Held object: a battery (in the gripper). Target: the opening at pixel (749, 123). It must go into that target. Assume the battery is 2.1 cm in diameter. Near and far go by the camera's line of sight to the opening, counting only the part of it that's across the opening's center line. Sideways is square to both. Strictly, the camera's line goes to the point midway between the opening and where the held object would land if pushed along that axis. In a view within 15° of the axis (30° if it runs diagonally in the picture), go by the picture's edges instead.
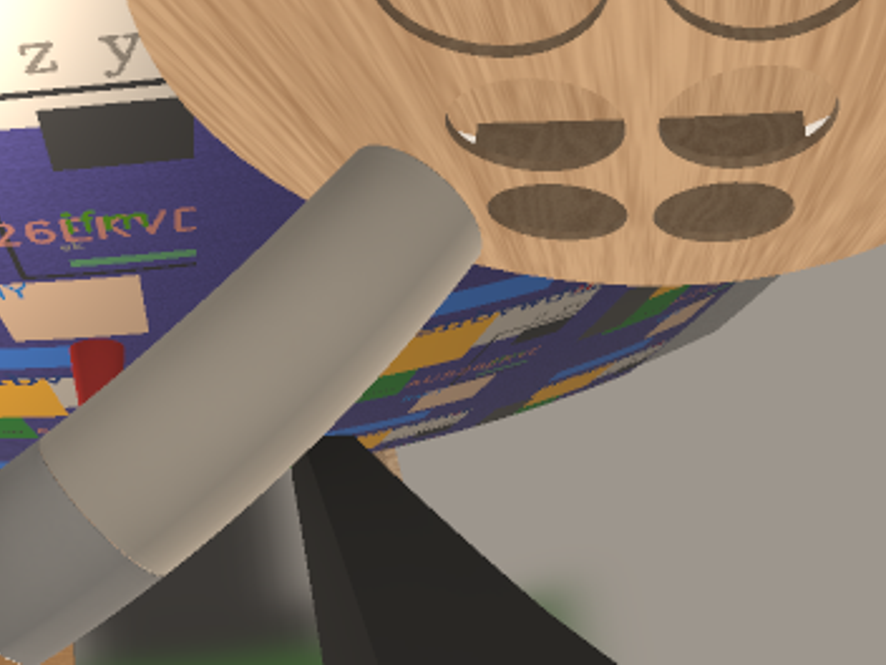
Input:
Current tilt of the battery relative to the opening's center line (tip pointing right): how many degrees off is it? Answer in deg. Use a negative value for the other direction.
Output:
23
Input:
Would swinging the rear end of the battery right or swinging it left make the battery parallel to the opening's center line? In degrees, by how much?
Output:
Right, 23 degrees
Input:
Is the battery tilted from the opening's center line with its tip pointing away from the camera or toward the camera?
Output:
Away
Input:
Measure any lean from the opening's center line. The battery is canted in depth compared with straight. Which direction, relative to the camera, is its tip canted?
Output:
Away from the camera
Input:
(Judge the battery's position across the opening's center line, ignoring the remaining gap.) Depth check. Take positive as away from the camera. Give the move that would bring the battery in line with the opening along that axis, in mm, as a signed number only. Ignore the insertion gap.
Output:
-4.6
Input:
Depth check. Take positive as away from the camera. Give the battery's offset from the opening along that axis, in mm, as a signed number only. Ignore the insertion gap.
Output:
+4.6
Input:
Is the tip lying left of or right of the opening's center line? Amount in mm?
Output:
Left, 42.1 mm
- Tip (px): [415, 206]
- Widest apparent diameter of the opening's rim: 183 px
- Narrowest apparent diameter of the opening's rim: 100 px
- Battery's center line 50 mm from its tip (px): [115, 497]
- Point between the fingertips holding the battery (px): [129, 455]
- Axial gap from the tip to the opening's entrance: 10.5 mm
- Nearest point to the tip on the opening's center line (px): [753, 209]
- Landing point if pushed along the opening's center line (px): [430, 132]
